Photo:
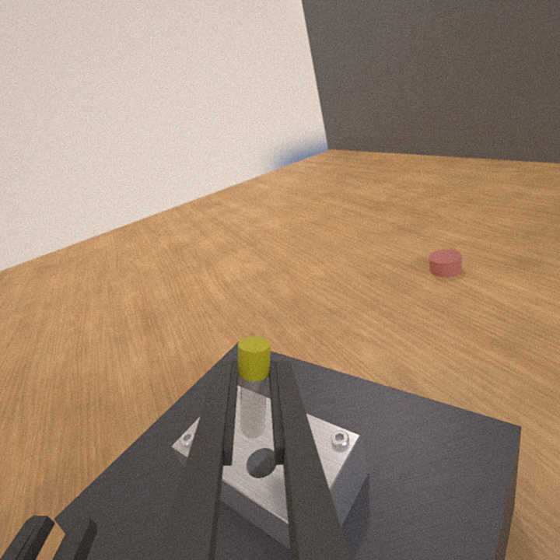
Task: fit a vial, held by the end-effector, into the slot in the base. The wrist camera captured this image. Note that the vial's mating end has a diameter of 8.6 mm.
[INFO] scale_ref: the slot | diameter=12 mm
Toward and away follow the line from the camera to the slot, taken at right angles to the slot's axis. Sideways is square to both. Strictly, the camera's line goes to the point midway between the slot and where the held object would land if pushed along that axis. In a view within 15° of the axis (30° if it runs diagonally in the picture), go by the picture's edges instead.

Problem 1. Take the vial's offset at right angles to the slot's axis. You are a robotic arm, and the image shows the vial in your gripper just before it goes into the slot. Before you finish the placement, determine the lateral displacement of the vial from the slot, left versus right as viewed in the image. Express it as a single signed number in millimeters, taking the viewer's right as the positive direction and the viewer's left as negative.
+0.9 mm
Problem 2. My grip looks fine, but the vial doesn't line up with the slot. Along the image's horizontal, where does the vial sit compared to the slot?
To the right of it.
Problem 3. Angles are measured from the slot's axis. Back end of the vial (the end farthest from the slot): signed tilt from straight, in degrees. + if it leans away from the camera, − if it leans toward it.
4°
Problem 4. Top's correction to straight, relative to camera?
4° toward the camera.
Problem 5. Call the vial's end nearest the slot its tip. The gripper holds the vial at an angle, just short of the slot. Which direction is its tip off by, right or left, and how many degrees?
Left, 19 degrees
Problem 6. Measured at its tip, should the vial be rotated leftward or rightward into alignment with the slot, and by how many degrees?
Rightward, 19°
